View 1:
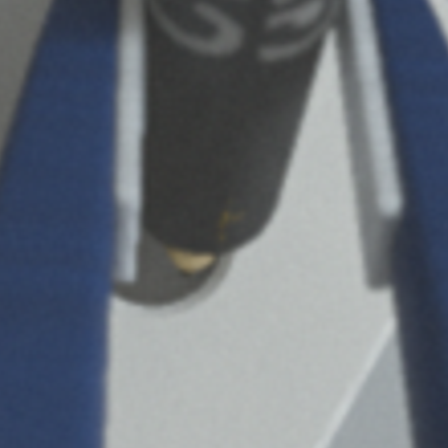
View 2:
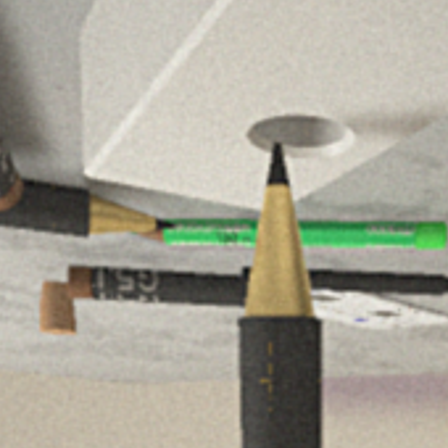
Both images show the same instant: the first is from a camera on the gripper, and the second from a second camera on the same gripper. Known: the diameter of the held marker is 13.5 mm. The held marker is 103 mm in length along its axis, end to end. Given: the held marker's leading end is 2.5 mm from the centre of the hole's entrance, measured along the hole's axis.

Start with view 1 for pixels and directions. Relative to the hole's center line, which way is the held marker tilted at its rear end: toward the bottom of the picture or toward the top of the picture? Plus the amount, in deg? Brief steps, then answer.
Leading end at (186, 269)
50 mm back along its center line: (224, 68)
If it were straight, that would be at (236, 106)
The difference has a component of 37.4 px toward the top of the picture
At about 13.0 px/mm, that's 37.4 / 13.0 = 2.9 mm
Its rear end leans asin(2.9 / 50) = 3° that way, so its leading end points toward the bottom of the picture
Final answer: 3° up
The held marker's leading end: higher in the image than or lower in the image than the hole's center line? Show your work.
Leading end at (186, 269), hole at (152, 228)
Gap along the axis ≈ 2.5 mm
Pushed straight in, it lands at (184, 275)
Its miss has a component of 46.4 px toward the bottom of the picture
Scale that way ≈ 10.22 px/mm
Offset = 46.4 / 10.22 = 4.5 mm
Final answer: Lower
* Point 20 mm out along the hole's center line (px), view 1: (164, 170)
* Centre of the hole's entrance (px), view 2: (301, 138)
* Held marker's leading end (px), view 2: (277, 143)
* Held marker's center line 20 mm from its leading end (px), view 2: (279, 280)
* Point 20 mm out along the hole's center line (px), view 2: (299, 269)
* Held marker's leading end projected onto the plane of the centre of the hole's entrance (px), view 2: (277, 126)
